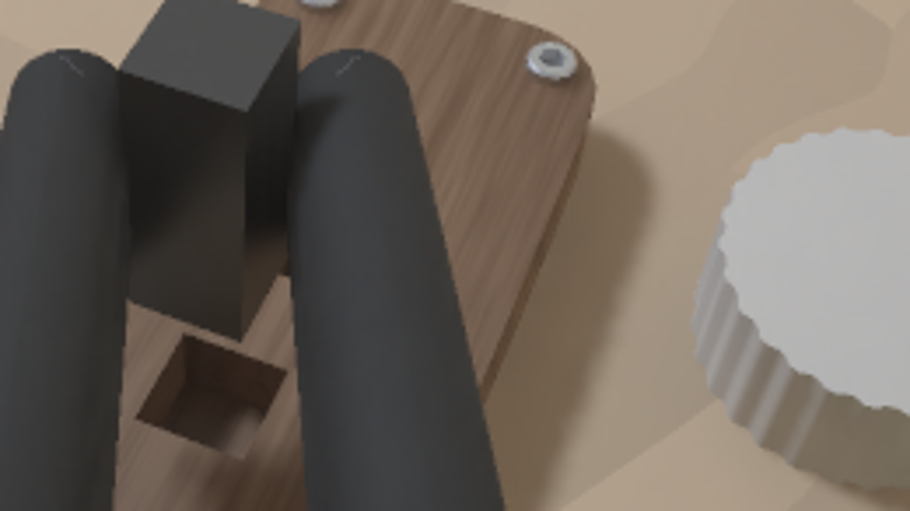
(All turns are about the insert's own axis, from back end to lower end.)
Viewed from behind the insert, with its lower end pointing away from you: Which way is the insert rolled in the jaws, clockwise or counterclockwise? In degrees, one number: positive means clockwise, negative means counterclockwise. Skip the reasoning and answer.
+24
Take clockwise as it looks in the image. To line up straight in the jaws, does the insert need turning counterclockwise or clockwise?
counterclockwise
